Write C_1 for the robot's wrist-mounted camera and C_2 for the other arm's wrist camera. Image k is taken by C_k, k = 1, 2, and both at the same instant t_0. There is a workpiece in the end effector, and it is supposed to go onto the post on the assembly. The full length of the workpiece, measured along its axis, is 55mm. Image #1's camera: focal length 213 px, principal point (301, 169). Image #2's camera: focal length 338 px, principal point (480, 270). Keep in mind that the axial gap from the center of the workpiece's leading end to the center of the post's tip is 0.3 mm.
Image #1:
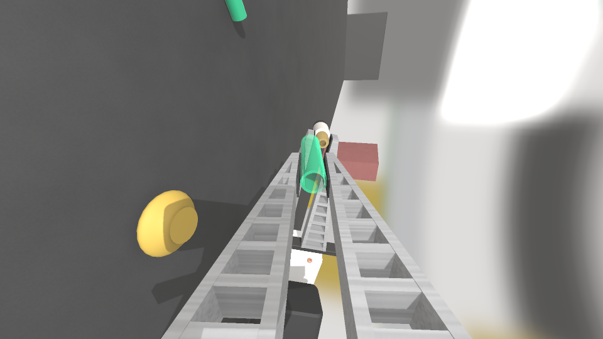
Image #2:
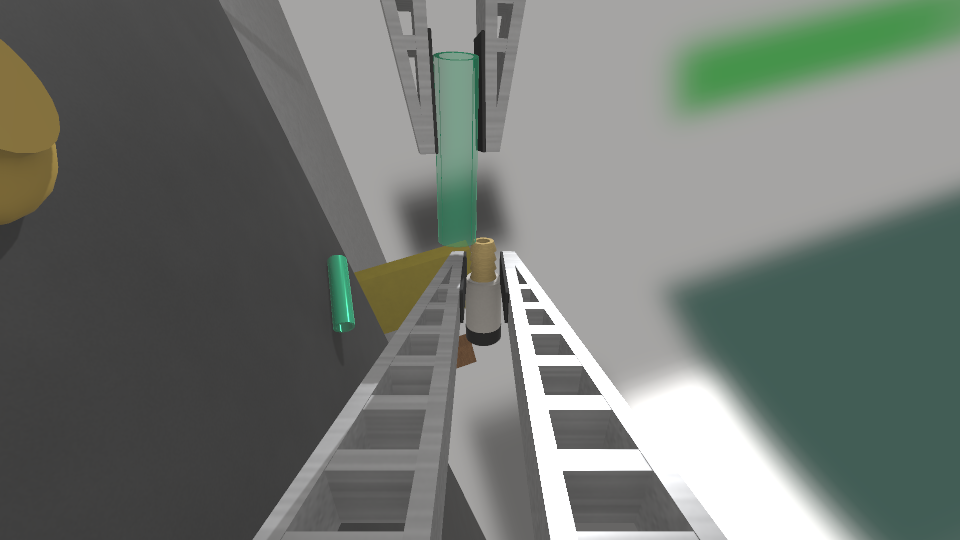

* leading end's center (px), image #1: (310, 143)
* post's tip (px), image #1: (322, 143)
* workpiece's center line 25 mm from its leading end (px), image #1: (311, 157)
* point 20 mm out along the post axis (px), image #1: (324, 154)
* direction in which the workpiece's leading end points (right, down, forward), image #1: [0.00, -0.45, 0.89]
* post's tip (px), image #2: (483, 240)
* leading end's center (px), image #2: (457, 241)
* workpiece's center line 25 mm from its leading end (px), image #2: (456, 166)
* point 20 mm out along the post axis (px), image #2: (482, 182)
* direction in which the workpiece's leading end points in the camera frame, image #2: [-0.02, 0.92, 0.39]
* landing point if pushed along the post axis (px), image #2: (457, 242)
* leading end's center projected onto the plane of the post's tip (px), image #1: (310, 143)
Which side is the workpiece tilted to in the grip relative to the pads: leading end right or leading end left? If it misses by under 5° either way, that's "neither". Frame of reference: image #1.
neither
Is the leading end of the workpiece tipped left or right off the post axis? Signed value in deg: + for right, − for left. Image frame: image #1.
-2
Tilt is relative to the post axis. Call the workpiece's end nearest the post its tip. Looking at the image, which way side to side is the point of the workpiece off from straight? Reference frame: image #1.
Left
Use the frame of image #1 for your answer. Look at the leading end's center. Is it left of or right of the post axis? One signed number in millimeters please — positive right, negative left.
-9.0
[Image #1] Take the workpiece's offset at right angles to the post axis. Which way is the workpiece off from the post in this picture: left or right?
left
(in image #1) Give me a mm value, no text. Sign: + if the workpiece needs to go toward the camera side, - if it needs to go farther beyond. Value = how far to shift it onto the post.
-1.2
